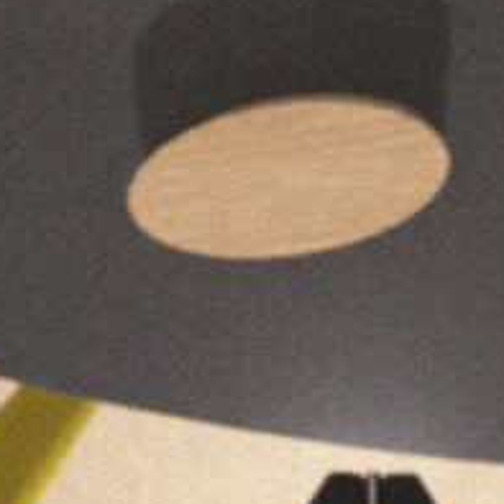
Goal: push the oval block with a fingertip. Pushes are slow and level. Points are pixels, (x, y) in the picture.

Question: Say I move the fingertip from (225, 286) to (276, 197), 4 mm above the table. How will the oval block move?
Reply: It slides along with almost no turn.

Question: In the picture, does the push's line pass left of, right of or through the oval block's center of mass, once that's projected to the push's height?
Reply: Through it

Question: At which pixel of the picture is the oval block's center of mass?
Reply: (286, 174)

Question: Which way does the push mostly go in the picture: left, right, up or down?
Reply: up
